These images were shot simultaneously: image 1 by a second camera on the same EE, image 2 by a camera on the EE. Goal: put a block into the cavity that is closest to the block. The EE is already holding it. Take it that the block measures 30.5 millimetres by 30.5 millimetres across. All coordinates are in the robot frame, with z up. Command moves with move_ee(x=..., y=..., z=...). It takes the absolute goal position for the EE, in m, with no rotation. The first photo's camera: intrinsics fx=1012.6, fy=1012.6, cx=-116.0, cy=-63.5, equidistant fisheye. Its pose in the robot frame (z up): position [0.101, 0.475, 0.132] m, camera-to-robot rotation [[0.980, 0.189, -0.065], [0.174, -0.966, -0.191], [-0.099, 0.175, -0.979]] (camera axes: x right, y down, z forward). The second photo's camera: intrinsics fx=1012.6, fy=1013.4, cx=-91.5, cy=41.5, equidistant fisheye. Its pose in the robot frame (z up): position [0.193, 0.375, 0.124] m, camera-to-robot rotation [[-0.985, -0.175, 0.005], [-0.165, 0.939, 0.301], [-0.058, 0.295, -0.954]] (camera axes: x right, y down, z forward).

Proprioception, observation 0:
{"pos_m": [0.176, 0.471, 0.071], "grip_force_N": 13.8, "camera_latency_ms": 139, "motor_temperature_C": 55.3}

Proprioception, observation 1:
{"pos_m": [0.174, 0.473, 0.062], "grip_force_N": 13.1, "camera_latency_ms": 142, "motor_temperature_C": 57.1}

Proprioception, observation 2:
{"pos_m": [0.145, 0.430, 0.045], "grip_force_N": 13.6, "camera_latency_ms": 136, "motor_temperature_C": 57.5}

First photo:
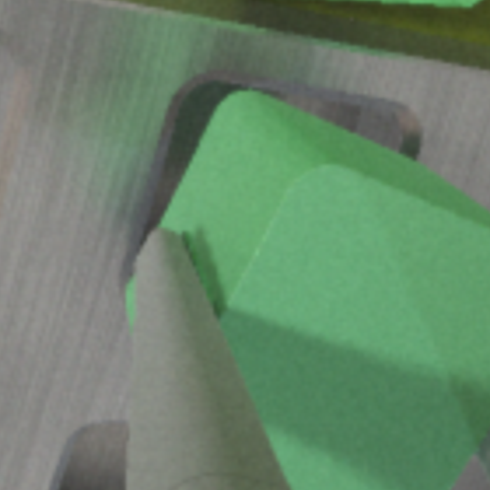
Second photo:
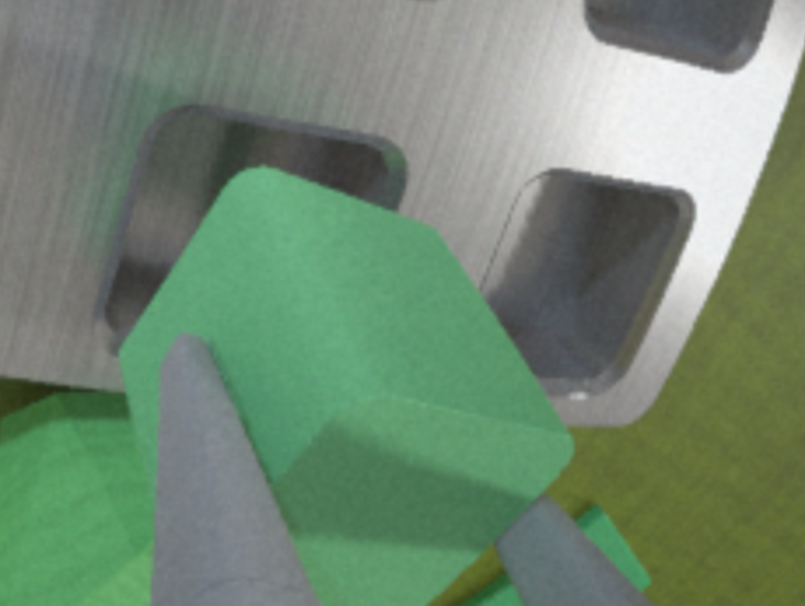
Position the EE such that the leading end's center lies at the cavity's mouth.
move_ee(x=0.146, y=0.429, z=0.035)

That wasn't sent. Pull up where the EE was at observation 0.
[0.176, 0.471, 0.071]

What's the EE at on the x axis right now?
0.145
